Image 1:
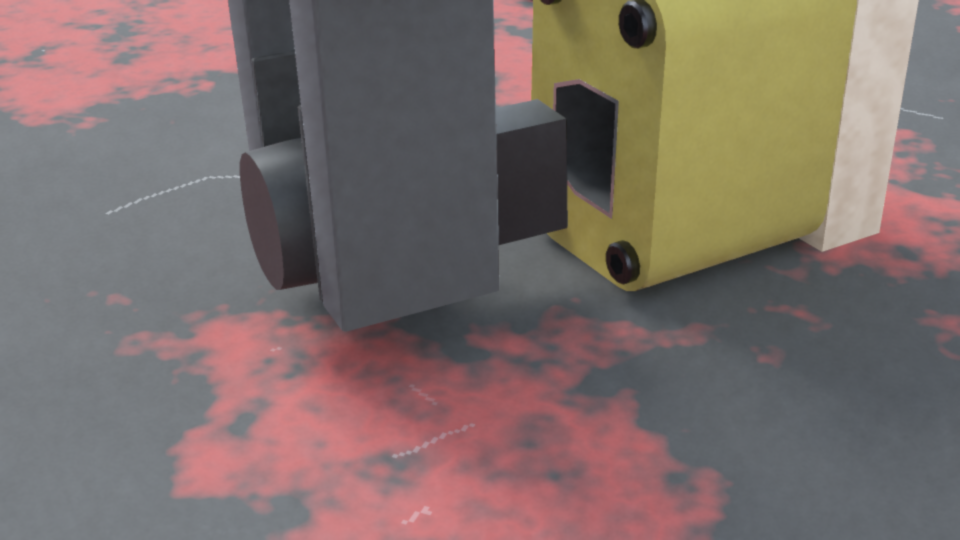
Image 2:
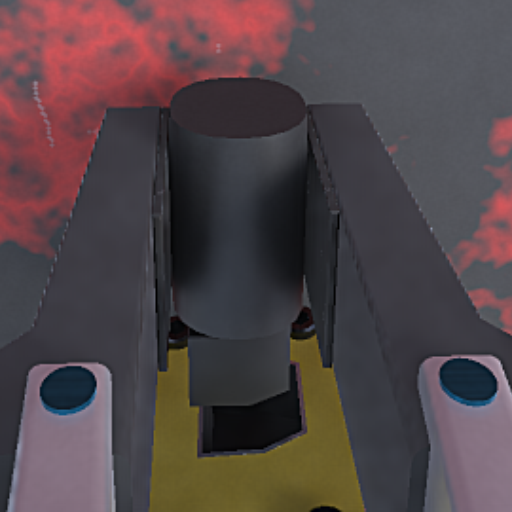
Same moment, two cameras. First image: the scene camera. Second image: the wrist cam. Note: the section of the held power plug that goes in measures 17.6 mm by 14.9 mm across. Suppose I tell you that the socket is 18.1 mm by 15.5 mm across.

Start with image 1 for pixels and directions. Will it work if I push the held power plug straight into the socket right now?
Not yet. Tilt the held power plug's tail end 6.2° nearer to the camera, pivoting on its leading end. Roll it 2.1° clockwise, as seen from its tail end. Shift the held power plug 0.7 mm toward the top of the picture and 1.2 mm further from the camera. Then guide it straight in.
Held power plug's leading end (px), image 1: [544, 156]
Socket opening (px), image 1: [583, 141]
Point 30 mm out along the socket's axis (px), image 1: [413, 185]
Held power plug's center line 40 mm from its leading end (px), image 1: [292, 214]
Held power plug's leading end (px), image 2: [237, 361]
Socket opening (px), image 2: [250, 399]
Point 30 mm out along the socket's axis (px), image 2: [231, 246]
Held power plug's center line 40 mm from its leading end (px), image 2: [237, 134]
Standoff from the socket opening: 8.1 mm
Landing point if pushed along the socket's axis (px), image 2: [242, 400]
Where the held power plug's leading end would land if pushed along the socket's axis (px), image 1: [588, 145]
